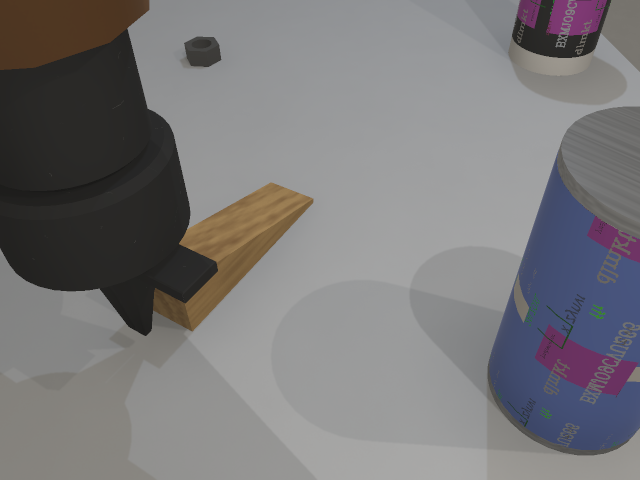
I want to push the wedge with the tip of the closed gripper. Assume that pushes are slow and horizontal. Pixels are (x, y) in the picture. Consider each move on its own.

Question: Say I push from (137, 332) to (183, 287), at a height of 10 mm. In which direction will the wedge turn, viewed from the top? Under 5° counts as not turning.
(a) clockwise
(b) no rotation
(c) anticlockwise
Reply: b

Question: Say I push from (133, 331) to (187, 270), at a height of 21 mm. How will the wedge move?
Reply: It slides along with almost no turn.

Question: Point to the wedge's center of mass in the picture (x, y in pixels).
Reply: (216, 253)

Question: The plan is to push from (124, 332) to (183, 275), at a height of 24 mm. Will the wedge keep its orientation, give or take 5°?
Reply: Yes.

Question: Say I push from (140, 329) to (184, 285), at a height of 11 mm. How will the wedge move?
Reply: It slides along with almost no turn.

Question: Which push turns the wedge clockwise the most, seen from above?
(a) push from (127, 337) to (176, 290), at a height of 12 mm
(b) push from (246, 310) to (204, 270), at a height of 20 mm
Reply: (b)

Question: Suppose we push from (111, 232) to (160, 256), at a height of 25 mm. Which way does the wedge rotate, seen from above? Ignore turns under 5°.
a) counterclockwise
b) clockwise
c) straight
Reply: a

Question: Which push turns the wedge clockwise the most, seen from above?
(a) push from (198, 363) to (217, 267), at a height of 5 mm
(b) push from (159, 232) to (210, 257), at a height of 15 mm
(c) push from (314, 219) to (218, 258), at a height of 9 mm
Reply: (a)
